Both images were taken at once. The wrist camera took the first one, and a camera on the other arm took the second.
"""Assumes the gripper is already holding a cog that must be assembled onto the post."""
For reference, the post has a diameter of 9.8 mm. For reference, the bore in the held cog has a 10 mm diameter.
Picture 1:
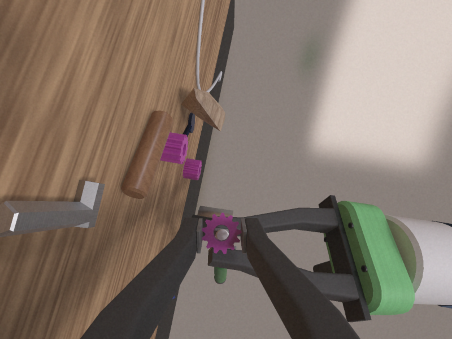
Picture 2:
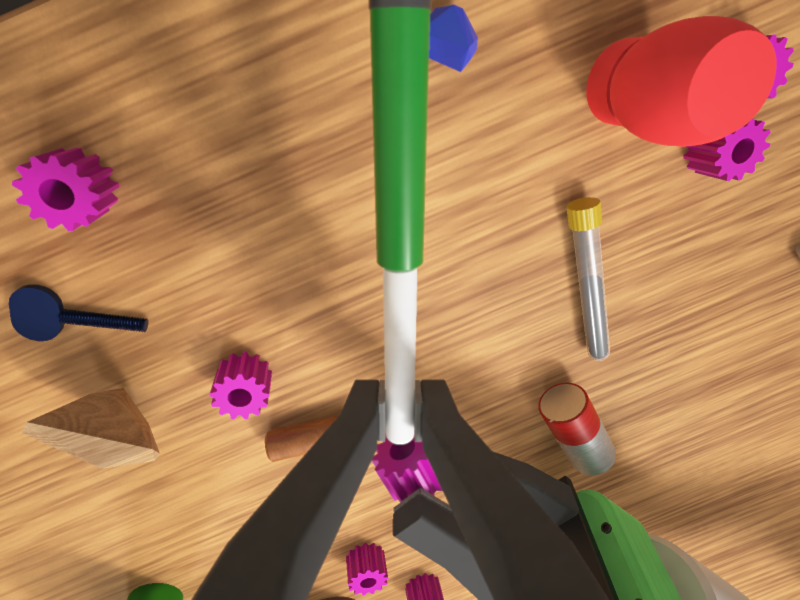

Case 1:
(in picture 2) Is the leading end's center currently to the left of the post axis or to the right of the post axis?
Right

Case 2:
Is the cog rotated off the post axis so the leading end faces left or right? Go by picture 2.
Left

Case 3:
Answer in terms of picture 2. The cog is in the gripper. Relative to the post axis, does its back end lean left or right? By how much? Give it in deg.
22° right

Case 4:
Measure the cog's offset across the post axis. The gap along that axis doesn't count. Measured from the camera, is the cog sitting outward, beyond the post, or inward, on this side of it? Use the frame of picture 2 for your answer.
Outward

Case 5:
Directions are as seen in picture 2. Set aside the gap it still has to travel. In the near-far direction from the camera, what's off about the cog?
It's too far from the camera.

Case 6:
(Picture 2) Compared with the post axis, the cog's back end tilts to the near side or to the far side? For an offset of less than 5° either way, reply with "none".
none

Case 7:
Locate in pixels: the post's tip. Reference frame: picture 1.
[222, 235]

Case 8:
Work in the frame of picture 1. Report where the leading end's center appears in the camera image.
[221, 232]

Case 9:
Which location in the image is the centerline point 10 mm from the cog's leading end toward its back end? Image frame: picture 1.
[221, 232]

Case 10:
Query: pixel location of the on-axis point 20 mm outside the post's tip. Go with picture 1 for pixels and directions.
[222, 223]

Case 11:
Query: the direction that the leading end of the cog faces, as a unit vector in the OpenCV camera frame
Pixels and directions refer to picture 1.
[-0.02, 0.23, 0.97]

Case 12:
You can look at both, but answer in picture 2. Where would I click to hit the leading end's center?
[402, 448]

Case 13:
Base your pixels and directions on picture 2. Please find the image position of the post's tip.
[399, 435]

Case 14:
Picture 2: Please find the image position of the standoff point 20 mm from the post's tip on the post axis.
[399, 474]

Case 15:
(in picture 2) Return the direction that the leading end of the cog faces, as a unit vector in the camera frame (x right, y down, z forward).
[-0.37, -0.81, -0.46]

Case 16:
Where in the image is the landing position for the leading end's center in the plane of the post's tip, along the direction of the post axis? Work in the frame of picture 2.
[402, 434]

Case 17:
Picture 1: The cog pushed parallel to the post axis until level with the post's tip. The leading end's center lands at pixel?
[221, 236]

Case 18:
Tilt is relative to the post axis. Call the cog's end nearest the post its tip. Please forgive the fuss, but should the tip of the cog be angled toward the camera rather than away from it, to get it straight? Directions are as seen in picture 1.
Yes
